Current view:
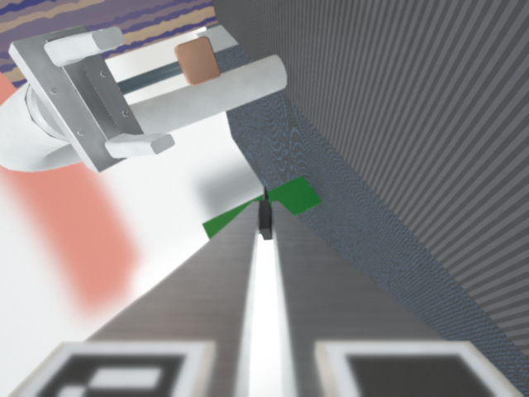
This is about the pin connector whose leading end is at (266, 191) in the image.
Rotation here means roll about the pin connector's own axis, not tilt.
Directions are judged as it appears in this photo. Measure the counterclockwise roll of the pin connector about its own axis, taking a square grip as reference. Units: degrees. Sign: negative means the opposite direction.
10

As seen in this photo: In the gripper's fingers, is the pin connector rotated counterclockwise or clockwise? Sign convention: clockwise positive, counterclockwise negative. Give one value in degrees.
-10
